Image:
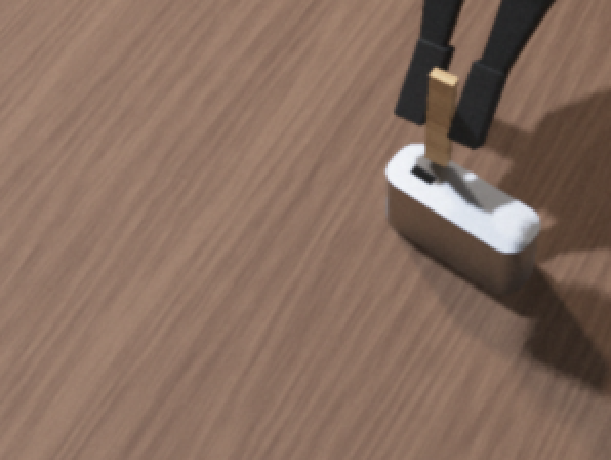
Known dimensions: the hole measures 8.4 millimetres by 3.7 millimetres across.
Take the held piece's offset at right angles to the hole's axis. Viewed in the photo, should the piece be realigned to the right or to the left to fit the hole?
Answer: Left
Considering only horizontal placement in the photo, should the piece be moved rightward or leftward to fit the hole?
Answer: It should be moved leftward.
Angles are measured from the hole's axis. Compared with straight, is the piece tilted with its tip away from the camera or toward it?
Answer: It's tilted with its tip away from the camera.
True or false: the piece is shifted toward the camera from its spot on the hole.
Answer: False
